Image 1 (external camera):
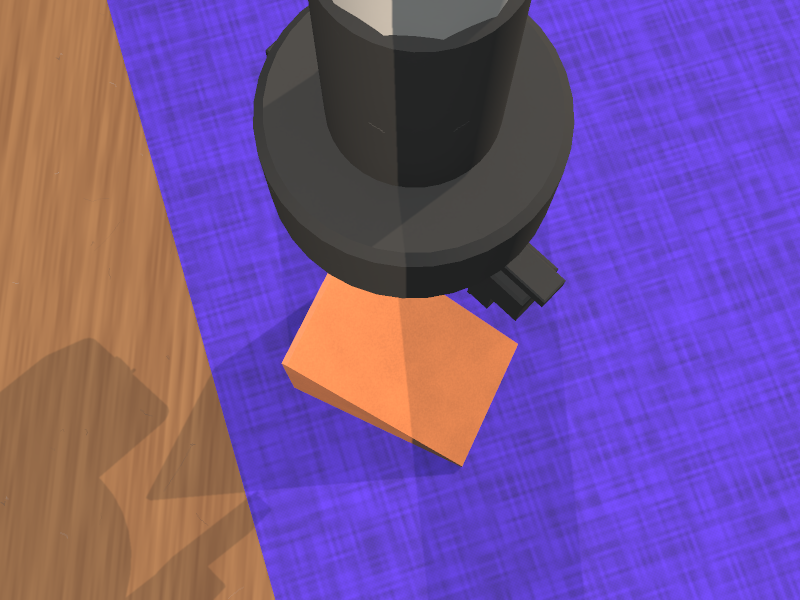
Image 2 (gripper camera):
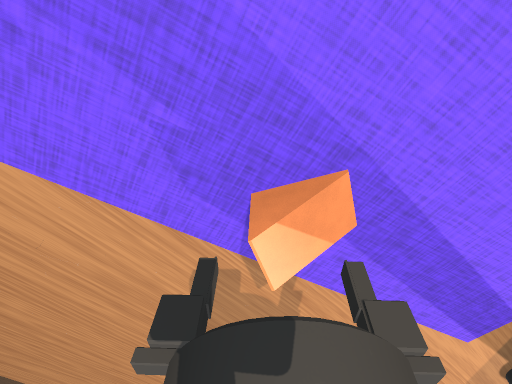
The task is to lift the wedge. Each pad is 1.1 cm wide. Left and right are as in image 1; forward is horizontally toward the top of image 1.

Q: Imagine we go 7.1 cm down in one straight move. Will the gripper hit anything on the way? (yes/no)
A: yes
